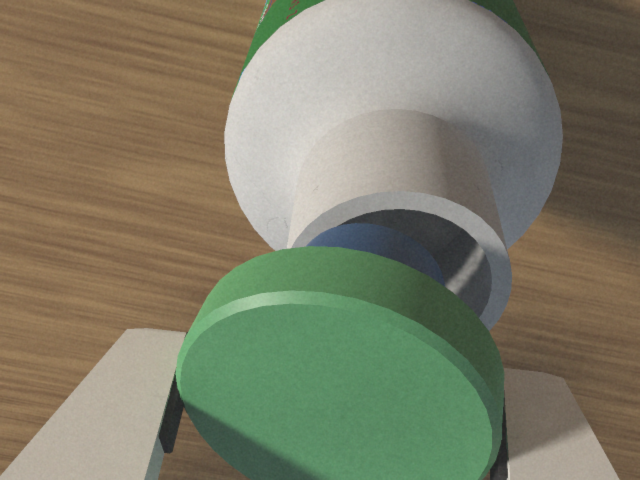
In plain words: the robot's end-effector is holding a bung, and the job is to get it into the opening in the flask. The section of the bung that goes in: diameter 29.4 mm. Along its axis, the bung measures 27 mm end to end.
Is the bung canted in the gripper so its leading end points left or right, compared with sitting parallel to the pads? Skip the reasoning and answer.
right
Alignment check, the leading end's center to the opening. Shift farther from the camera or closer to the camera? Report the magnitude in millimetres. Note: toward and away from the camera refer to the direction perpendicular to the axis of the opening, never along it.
farther, 4.1 mm
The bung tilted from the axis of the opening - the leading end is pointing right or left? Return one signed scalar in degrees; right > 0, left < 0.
11
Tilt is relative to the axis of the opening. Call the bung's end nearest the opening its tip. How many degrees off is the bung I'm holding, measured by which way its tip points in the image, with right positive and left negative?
11°
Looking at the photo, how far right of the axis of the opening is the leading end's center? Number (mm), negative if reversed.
-4.0
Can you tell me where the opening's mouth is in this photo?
[396, 287]
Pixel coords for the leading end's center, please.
[370, 283]
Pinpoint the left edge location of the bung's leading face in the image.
[298, 276]
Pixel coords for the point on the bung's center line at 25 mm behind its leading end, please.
[333, 412]
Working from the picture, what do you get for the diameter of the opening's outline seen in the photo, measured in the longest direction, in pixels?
189 px
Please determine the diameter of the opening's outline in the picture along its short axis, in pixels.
145 px
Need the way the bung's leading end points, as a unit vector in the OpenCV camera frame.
[0.23, -0.61, 0.76]
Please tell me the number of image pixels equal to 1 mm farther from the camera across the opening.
4.9
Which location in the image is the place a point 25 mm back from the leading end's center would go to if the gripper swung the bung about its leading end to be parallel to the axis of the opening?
[369, 412]
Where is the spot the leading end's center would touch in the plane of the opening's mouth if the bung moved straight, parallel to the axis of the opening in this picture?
[370, 267]
